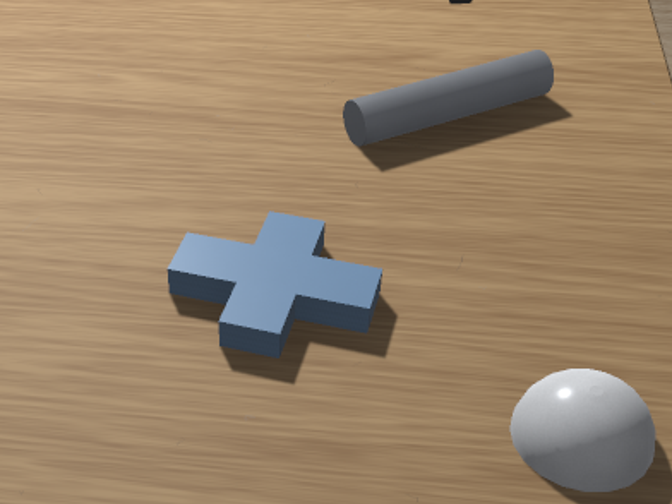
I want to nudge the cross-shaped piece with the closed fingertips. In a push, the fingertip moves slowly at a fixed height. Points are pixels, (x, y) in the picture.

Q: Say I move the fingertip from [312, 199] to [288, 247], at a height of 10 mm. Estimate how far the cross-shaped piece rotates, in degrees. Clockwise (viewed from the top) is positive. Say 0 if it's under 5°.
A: 0

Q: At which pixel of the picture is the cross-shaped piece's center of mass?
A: [274, 281]

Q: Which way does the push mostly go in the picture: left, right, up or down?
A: down
